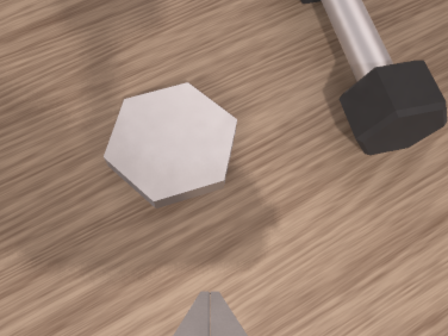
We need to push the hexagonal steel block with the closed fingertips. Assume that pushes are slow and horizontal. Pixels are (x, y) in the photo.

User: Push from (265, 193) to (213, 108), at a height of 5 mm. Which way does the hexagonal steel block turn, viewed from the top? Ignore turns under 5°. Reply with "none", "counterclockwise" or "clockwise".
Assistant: counterclockwise
